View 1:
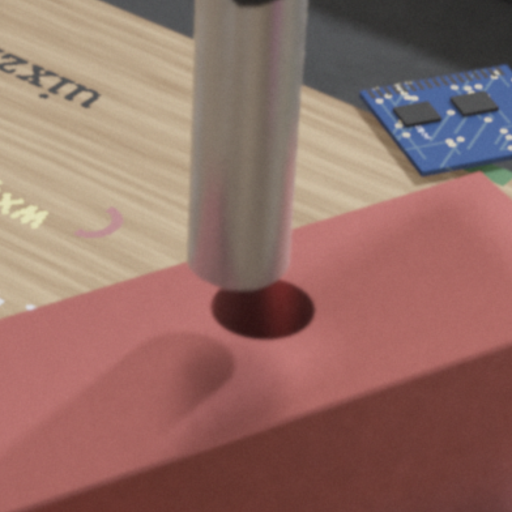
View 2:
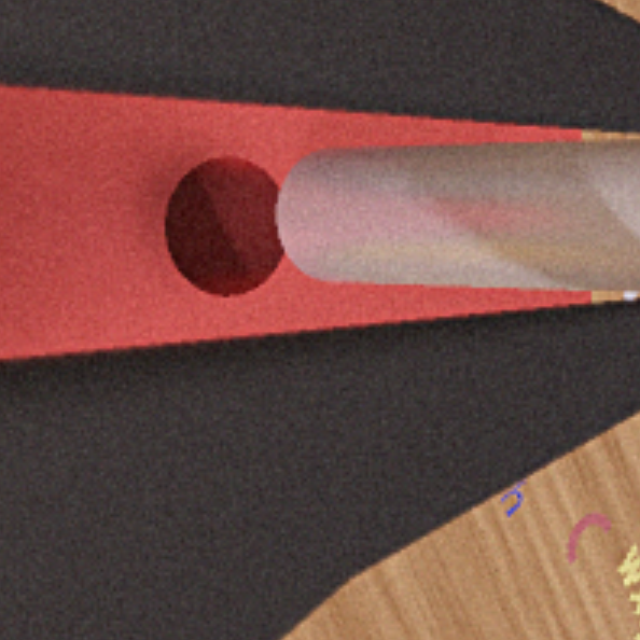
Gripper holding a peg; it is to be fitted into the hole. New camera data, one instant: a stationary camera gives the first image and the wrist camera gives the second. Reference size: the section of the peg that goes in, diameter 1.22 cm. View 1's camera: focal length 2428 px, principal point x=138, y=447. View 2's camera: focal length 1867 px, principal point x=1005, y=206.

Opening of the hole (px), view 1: x=262, y=308
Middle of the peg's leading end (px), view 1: x=237, y=266
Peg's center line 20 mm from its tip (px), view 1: x=245, y=122
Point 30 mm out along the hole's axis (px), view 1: x=275, y=95
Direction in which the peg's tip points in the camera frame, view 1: [-0.02, 0.76, 0.65]
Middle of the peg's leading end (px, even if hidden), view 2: x=327, y=214
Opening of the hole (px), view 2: x=229, y=226
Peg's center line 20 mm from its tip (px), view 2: x=480, y=215
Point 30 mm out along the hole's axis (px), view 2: x=455, y=228
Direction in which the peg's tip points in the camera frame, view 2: [-0.84, 0.00, 0.54]
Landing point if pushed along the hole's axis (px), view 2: x=270, y=214
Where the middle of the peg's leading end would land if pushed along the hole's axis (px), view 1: x=234, y=321

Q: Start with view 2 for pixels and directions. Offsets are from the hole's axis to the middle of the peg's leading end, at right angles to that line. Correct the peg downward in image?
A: Yes

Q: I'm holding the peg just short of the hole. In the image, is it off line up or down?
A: up

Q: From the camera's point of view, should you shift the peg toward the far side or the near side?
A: The near side

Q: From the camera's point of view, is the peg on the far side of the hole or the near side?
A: The far side
